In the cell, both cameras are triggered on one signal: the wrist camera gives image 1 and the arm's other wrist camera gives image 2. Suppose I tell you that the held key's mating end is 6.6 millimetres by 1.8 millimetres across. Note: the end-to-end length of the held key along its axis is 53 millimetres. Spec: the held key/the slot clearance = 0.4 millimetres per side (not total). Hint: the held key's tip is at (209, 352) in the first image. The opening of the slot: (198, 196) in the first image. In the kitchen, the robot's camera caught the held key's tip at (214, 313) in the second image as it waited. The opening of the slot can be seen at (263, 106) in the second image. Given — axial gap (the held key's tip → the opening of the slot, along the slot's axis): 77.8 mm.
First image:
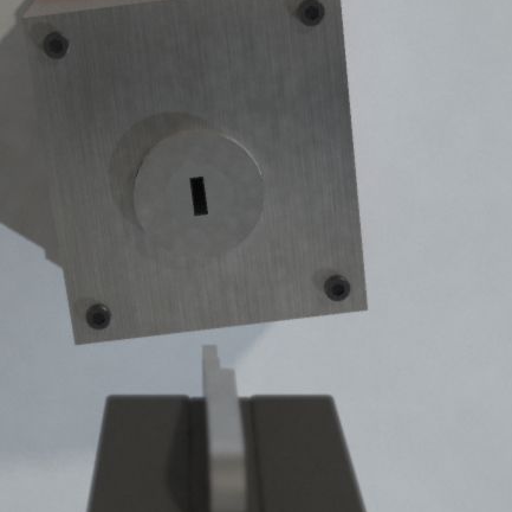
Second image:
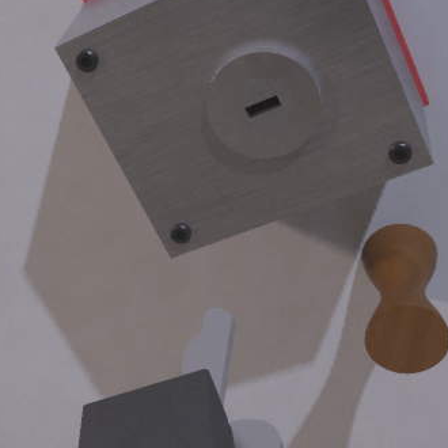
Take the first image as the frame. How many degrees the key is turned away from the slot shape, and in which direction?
7.3° clockwise

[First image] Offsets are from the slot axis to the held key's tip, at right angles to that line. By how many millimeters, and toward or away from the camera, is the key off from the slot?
2.4 mm toward the camera.
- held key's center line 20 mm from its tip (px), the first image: (214, 424)
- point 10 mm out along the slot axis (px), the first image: (200, 212)
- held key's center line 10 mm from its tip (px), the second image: (207, 352)
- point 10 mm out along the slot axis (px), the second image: (259, 125)
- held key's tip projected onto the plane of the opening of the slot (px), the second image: (252, 111)
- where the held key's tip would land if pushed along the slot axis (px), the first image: (197, 183)

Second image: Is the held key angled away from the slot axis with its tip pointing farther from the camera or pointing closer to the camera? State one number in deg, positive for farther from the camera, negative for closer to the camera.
0.0
